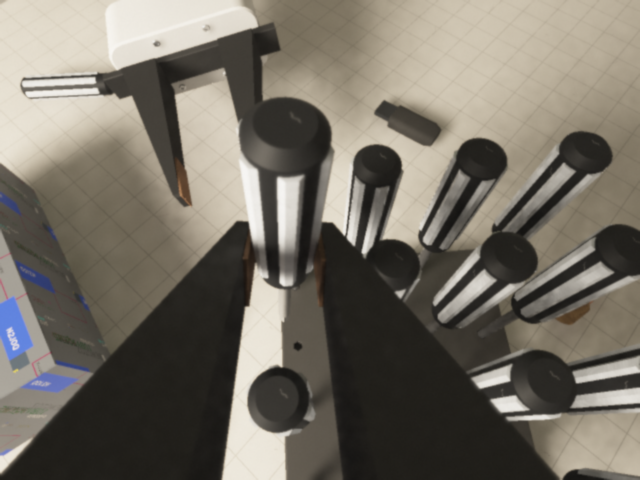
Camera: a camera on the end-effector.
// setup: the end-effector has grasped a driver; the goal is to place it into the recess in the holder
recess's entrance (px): [298, 345]
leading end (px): [284, 317]
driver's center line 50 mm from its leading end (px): [284, 286]
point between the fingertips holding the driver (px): [284, 240]
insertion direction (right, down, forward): [0.02, 0.41, 0.91]

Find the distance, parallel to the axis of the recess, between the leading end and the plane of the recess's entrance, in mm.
Hard to tell when looking along the axis: roughly 44 to 72 mm. A look from the side would settle it.
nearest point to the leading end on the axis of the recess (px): [291, 325]
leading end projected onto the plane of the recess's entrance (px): [292, 339]

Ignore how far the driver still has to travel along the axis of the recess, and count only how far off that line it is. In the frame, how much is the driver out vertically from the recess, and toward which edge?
4.3 mm, toward the top edge

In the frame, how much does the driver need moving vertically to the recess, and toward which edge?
4.3 mm, toward the bottom edge

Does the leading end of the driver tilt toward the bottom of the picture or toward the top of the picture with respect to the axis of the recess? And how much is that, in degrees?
0 degrees

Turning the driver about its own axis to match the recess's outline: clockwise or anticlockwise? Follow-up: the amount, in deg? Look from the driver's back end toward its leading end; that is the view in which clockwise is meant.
anticlockwise, 2 degrees

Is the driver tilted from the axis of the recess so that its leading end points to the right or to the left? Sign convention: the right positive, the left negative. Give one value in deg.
-5
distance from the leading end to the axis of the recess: 5.8 mm
